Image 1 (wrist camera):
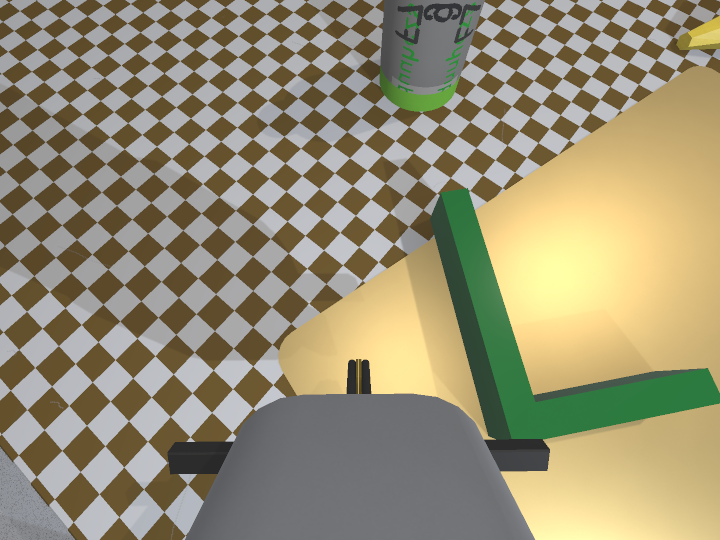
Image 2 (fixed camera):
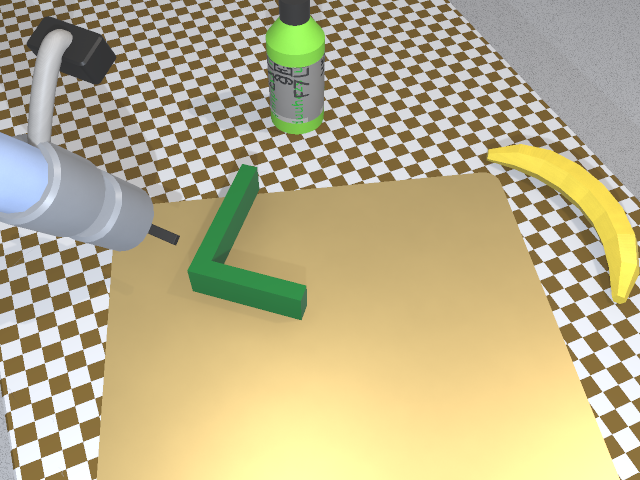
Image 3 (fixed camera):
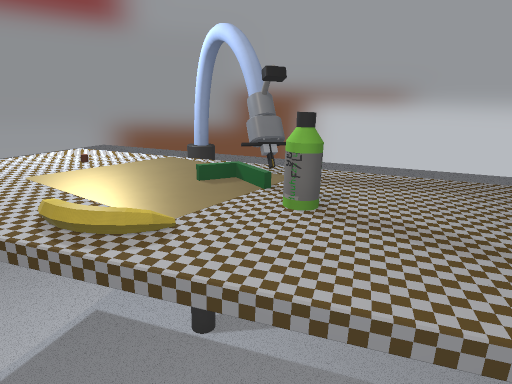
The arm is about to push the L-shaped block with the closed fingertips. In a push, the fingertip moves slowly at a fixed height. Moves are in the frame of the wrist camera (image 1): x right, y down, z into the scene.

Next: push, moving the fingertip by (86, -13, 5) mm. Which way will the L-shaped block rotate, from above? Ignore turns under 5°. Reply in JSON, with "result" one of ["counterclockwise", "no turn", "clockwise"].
{"result": "no turn"}
